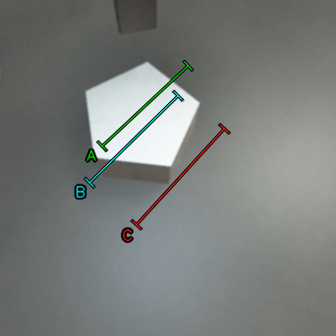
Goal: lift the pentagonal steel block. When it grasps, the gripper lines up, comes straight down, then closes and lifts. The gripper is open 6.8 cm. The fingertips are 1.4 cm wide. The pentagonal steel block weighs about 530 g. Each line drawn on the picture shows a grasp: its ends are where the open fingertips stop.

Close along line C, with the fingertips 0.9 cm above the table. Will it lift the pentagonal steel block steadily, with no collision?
No
